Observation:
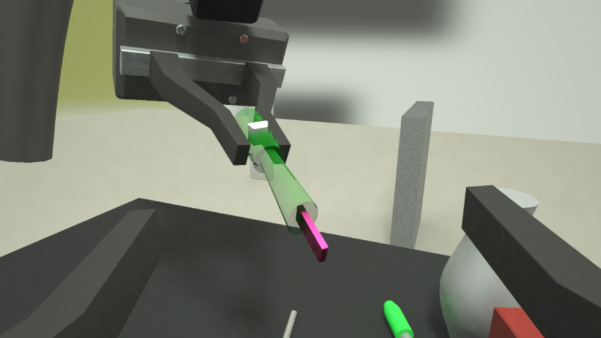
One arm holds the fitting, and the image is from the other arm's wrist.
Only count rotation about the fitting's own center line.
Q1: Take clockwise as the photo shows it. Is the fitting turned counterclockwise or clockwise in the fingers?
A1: Counterclockwise

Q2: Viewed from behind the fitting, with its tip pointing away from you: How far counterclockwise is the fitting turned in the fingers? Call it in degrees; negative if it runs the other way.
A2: -12

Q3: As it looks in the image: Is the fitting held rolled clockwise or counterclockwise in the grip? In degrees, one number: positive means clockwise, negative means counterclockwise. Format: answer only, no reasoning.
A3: -12

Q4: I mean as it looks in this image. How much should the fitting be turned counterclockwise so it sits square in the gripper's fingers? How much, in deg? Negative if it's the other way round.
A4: -12
